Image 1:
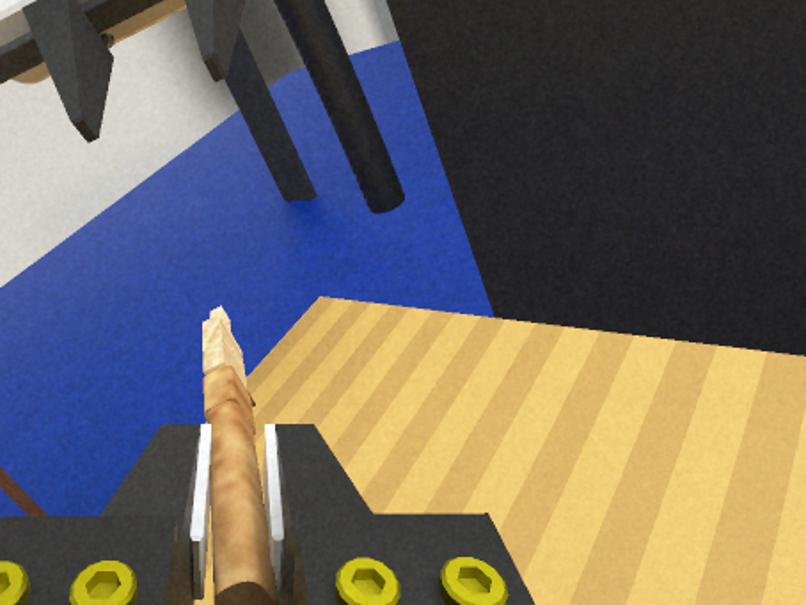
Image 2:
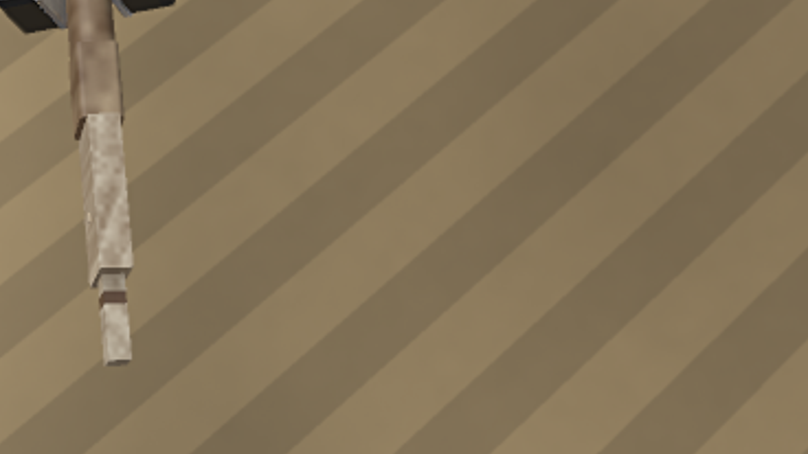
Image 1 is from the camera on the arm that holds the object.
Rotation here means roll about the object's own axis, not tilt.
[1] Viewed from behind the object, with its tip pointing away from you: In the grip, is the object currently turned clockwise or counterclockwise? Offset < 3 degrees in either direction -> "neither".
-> counterclockwise
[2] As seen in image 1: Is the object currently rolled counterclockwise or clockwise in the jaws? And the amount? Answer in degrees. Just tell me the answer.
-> 28 degrees counterclockwise
